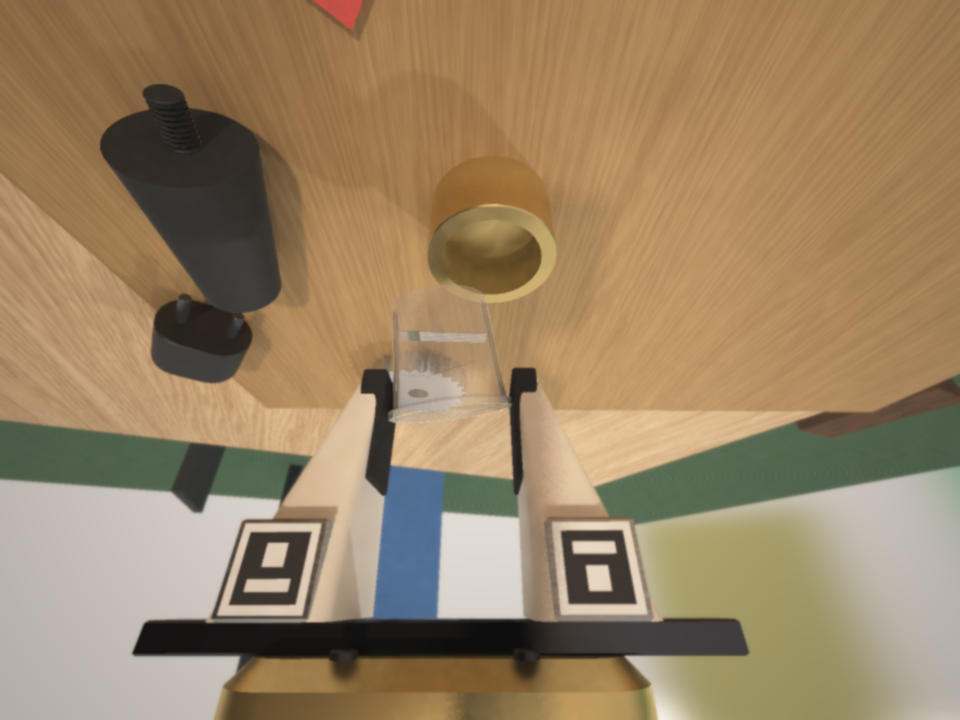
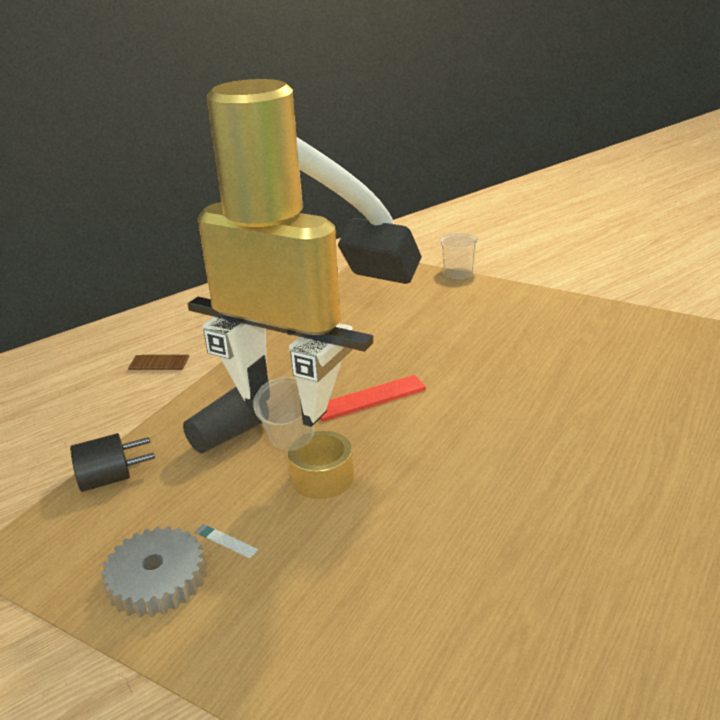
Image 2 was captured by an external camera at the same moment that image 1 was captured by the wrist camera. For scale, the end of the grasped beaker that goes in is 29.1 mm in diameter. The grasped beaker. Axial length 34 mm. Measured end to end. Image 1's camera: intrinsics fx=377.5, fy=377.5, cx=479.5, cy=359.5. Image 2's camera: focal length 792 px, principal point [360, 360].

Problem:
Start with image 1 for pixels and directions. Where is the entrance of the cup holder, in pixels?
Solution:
[491, 261]
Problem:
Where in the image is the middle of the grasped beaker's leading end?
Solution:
[439, 305]
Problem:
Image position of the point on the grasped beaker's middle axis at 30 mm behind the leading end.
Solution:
[450, 399]
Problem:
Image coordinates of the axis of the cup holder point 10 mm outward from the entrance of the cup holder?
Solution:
[492, 285]
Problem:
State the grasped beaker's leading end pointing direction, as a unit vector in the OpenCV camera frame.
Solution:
[-0.13, -0.96, 0.23]
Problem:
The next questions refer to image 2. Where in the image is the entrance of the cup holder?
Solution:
[319, 449]
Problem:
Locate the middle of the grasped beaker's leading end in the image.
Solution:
[291, 431]
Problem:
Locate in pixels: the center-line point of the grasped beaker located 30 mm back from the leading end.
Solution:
[283, 404]
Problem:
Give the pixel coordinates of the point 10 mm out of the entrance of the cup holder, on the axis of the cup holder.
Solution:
[318, 437]
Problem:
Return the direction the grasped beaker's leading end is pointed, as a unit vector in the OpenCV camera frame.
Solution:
[0.10, 0.62, 0.78]
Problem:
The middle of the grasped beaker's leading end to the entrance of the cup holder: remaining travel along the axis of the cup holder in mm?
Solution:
13 mm
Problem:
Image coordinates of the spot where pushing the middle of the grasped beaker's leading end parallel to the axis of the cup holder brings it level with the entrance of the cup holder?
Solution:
[294, 447]
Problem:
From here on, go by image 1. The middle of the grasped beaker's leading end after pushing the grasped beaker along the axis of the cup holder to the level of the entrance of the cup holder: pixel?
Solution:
[441, 273]
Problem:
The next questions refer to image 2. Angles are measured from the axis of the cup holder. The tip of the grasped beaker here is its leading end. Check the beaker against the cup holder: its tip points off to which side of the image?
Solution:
Right
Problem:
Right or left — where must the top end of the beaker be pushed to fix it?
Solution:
It must be pushed to the right.
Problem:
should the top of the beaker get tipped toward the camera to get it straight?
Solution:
no
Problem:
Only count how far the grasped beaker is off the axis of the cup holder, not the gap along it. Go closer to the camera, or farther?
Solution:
Closer.
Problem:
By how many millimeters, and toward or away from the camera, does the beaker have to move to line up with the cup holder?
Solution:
6 mm toward the camera.
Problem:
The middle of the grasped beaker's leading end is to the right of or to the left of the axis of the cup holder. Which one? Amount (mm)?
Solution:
Left, 16 mm
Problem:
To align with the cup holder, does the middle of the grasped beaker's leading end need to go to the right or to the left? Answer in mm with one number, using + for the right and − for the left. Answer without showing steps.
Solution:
16
